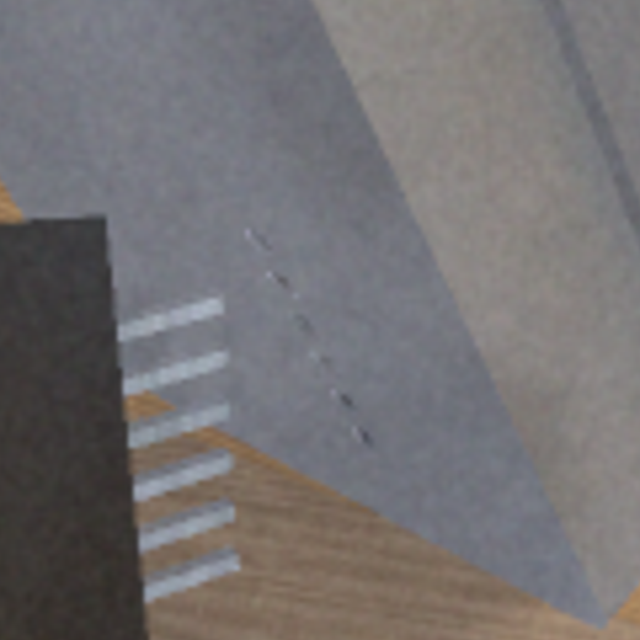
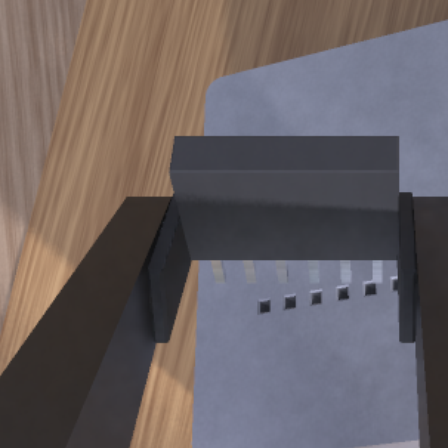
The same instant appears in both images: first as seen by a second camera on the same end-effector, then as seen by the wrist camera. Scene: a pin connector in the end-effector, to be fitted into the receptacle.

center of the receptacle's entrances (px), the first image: (313, 344)
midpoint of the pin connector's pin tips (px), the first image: (226, 432)
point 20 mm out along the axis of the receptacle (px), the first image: (159, 506)
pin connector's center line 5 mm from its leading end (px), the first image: (174, 449)
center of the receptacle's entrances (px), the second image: (329, 295)
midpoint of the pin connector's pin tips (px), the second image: (299, 279)
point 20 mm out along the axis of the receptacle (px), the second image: (272, 266)
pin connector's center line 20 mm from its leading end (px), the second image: (292, 213)
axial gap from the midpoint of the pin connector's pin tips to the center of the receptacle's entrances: 11.4 mm
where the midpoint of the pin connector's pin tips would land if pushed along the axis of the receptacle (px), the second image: (330, 294)
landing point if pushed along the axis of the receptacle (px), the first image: (312, 342)

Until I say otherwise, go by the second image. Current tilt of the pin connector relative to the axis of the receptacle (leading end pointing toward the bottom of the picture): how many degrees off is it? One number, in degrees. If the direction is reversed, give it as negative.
23

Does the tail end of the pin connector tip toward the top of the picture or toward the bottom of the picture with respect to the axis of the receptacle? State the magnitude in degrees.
23° up

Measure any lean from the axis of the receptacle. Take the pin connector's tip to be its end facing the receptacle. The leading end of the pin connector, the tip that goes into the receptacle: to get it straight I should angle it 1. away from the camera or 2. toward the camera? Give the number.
2

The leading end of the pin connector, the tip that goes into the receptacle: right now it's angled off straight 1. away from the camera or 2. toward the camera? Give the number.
1
